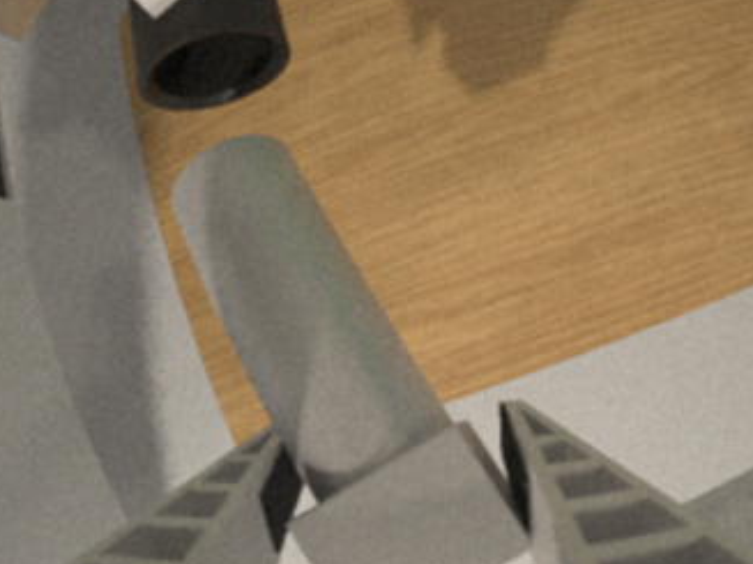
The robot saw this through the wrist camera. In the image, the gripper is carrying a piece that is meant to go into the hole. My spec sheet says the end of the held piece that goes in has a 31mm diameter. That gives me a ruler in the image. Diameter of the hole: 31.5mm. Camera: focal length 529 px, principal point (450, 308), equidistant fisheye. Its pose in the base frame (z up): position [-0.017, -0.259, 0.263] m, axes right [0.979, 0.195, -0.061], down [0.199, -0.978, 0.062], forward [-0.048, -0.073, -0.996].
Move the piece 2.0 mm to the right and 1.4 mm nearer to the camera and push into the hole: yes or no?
No. Swing the piece's back end 10° to the left and 19° further from the camera, pivoting on its tip. Then make that move, and guide it straight in.

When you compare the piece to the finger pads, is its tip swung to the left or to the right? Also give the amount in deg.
Left, 27°

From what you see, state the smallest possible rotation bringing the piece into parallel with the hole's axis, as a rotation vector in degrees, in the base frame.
[12, 6, -16]

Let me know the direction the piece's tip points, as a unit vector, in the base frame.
[-0.69, 0.68, -0.23]
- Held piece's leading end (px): (229, 176)
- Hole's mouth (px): (214, 73)
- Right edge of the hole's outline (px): (275, 58)
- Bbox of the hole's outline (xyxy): [154, 37, 274, 104]
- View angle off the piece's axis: 53°
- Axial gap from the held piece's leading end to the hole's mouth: 27.9 mm
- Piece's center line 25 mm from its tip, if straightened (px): (256, 276)
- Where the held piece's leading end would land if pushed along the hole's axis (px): (207, 77)
